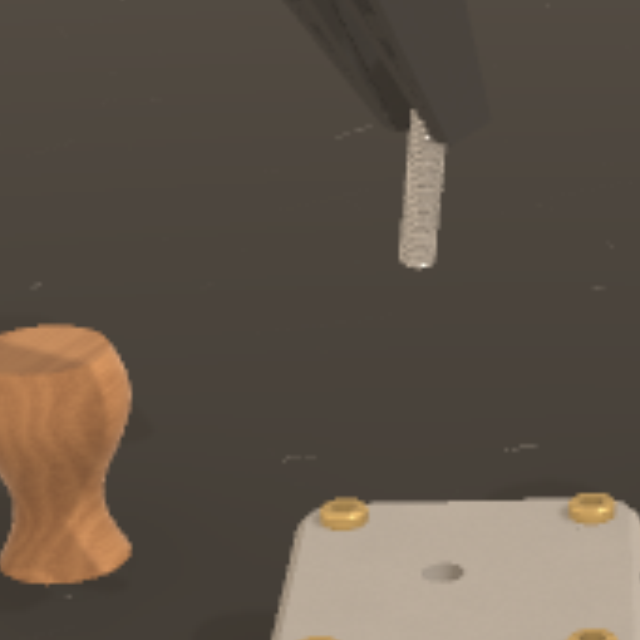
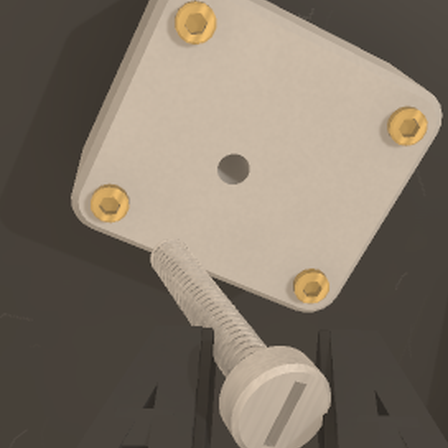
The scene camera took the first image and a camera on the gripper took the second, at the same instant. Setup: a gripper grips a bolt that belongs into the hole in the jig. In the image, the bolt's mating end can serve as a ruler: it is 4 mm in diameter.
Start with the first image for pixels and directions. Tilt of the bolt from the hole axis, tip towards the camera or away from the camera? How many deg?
Away, 14 deg
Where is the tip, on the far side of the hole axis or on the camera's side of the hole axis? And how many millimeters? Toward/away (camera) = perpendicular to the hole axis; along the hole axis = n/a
Far side, 10.4 mm
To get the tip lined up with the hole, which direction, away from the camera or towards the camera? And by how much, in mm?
Towards, 10.4 mm
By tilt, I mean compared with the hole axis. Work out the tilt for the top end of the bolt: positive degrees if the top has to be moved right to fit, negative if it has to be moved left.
-7°
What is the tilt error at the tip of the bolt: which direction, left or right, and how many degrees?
Left, 7°
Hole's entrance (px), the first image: (442, 572)
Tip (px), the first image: (416, 259)
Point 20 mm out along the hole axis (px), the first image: (434, 404)
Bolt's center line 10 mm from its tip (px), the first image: (423, 180)
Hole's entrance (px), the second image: (233, 169)
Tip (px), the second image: (168, 255)
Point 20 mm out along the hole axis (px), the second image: (251, 227)
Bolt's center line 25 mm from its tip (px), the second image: (271, 396)
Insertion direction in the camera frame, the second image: [-0.08, -0.39, 0.92]
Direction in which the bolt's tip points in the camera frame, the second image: [-0.35, -0.35, 0.87]
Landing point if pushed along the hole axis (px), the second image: (162, 151)
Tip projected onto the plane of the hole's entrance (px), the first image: (431, 532)
